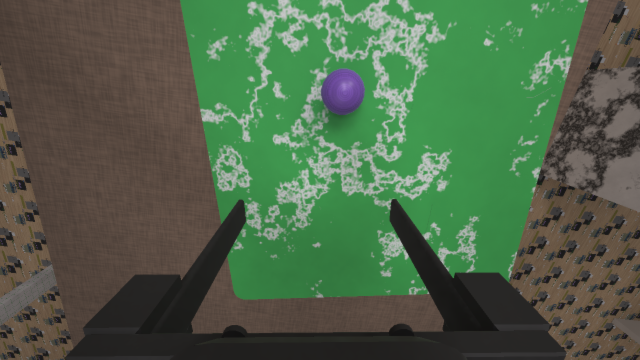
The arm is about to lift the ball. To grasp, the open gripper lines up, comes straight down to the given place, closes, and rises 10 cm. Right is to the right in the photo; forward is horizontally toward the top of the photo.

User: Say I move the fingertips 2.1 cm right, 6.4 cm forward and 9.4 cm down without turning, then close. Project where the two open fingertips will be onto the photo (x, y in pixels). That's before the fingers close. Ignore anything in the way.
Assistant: (294, 89) and (391, 89)

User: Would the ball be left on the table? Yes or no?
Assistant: No

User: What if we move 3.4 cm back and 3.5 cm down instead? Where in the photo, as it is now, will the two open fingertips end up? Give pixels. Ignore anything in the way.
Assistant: (263, 230) and (372, 230)

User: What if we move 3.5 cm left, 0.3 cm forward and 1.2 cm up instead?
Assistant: (168, 216) and (327, 216)

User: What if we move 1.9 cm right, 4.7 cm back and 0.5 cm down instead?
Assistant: (283, 272) and (409, 271)

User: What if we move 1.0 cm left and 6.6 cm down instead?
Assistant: (255, 173) and (355, 173)

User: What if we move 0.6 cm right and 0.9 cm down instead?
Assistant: (260, 203) and (396, 203)

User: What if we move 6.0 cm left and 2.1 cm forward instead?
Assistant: (127, 175) and (280, 175)

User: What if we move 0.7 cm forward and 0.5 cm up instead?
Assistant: (241, 204) and (393, 203)

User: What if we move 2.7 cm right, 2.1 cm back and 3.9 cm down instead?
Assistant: (299, 211) and (409, 211)
